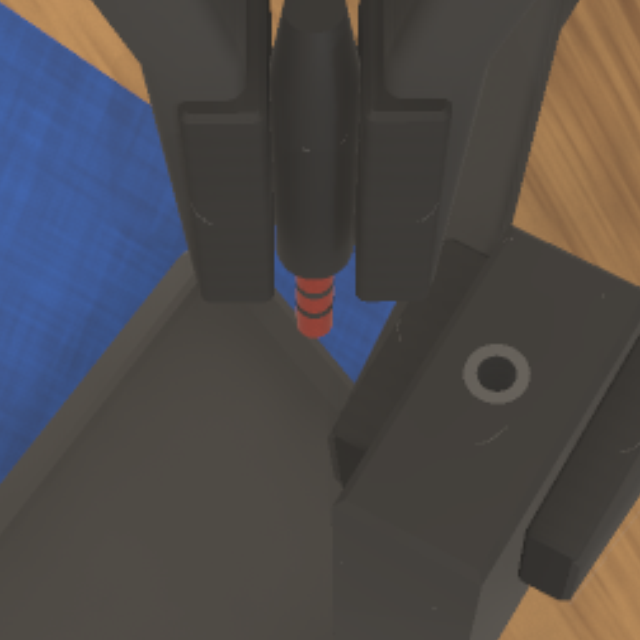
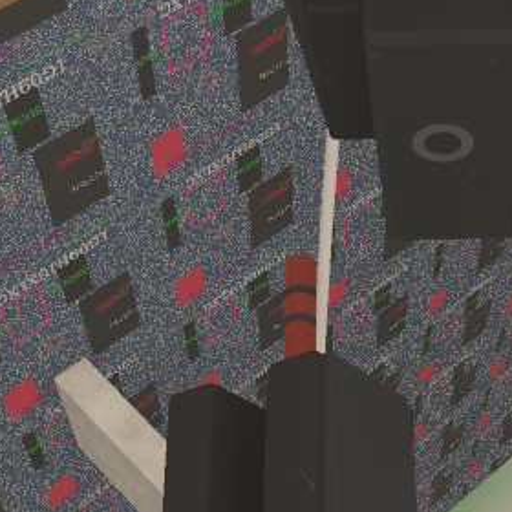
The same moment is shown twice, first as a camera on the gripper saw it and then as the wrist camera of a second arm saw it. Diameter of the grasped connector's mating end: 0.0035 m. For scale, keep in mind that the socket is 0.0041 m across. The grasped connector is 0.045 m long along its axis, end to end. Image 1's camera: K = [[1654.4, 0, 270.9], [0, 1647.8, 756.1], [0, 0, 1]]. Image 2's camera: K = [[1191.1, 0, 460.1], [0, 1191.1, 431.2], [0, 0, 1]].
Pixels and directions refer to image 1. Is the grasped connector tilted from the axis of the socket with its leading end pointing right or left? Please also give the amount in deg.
1 degree left

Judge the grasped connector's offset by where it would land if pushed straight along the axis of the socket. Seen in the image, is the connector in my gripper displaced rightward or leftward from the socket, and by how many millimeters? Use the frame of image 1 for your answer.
Leftward, 18.4 mm
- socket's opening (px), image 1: [496, 373]
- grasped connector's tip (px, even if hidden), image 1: [314, 324]
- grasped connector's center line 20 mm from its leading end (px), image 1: [314, 206]
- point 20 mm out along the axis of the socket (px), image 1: [517, 265]
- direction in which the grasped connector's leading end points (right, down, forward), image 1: [0.03, 0.25, 0.97]
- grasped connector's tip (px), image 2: [301, 259]
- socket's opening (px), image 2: [442, 143]
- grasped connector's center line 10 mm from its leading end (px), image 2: [300, 338]
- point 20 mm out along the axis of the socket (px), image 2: [445, 305]
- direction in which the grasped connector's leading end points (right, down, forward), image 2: [-0.04, -0.93, 0.38]
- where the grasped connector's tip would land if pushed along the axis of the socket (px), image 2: [303, 191]
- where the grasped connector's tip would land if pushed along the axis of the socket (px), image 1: [315, 370]
